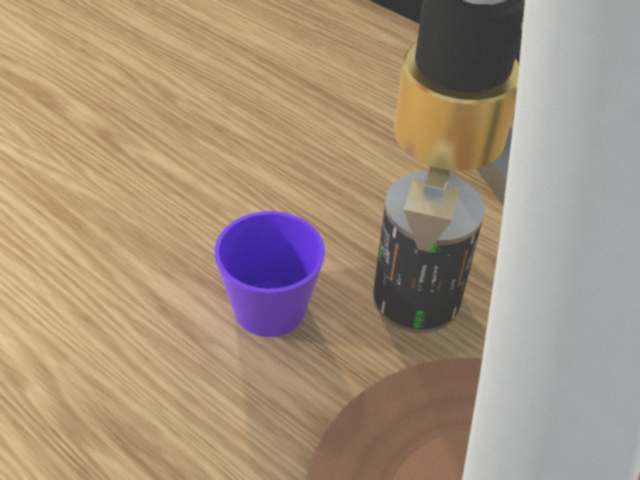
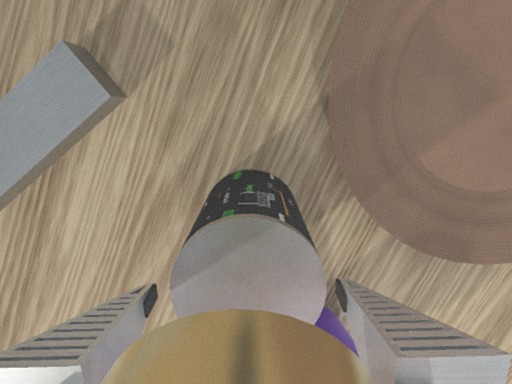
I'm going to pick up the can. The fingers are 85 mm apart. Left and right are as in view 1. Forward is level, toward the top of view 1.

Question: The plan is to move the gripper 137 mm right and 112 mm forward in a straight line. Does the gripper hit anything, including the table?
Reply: Yes
